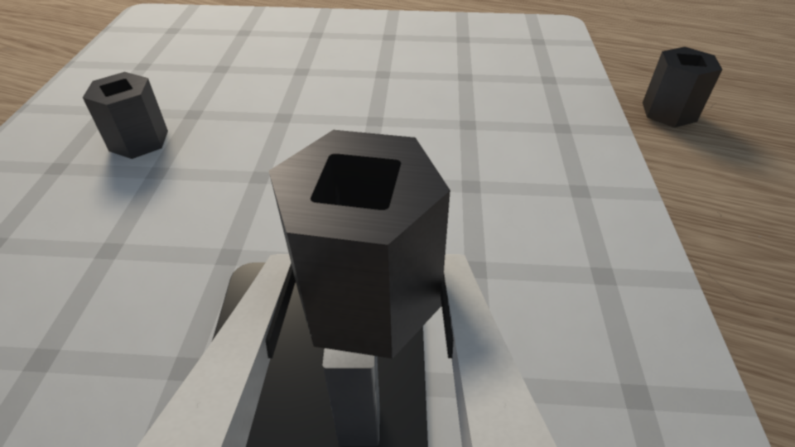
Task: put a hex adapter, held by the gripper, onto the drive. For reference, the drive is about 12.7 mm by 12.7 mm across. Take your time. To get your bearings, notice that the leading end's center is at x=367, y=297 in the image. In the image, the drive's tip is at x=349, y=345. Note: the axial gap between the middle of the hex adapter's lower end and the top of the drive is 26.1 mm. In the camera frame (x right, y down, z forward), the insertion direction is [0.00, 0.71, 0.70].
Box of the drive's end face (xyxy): [322, 323, 375, 367]
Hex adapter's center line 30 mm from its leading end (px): x=358, y=192
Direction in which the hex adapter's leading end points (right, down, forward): [0.01, 0.71, 0.70]
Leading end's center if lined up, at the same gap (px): x=342, y=281
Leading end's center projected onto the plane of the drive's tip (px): x=371, y=360
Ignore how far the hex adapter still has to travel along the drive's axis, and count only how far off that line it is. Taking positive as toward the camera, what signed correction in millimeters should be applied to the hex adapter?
-5.1 mm
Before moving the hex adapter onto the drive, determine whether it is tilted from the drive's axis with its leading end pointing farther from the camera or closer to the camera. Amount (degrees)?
0 deg
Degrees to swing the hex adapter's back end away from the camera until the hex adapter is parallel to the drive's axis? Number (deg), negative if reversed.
0
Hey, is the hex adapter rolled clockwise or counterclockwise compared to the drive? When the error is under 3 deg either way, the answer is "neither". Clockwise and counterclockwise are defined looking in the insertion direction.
Clockwise
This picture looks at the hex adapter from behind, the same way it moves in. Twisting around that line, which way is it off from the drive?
Clockwise.
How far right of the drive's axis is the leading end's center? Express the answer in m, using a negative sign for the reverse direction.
0.0051
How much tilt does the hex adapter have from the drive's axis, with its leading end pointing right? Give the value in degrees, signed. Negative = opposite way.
1
